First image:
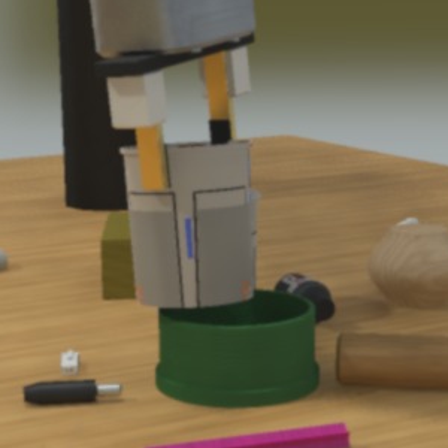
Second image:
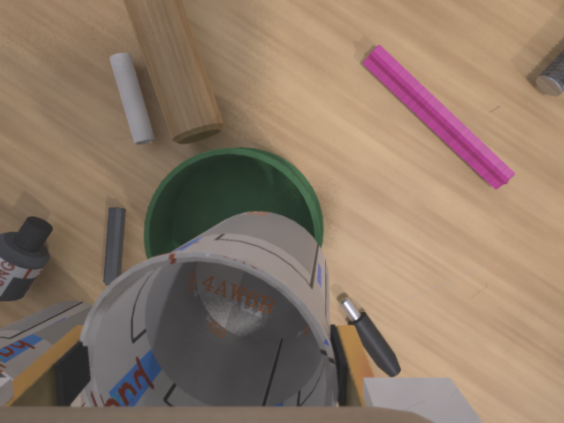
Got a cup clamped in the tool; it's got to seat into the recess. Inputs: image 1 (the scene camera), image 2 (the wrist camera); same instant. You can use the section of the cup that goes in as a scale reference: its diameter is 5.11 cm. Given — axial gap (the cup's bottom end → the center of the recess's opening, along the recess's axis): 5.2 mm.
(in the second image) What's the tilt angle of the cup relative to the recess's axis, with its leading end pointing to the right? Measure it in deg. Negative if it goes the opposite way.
+4
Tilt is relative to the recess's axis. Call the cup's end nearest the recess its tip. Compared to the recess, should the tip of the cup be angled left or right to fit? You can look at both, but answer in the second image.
Left.
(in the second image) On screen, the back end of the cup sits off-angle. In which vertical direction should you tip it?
Up
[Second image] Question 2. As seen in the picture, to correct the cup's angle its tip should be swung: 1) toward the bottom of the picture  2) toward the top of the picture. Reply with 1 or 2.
1
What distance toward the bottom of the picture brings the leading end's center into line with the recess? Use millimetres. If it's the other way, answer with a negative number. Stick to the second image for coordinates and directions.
-14.2
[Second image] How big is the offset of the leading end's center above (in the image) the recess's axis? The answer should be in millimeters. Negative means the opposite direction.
-14.2
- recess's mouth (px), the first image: [236, 306]
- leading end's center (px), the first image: [194, 297]
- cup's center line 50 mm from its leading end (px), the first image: [188, 184]
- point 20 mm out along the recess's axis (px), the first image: [235, 262]
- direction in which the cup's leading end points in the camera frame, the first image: [0.06, 0.99, 0.12]
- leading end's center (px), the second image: [260, 278]
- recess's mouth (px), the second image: [230, 238]
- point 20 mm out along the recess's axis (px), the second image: [219, 248]
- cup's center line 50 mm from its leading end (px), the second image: [224, 343]
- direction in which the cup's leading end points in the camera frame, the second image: [0.13, -0.18, 0.98]
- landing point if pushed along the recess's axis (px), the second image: [261, 275]
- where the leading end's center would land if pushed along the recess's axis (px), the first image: [195, 309]
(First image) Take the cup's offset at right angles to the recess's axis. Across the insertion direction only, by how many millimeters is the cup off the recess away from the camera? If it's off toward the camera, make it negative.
-3.8 mm
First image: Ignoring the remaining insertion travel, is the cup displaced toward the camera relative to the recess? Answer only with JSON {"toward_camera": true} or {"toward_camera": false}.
{"toward_camera": true}
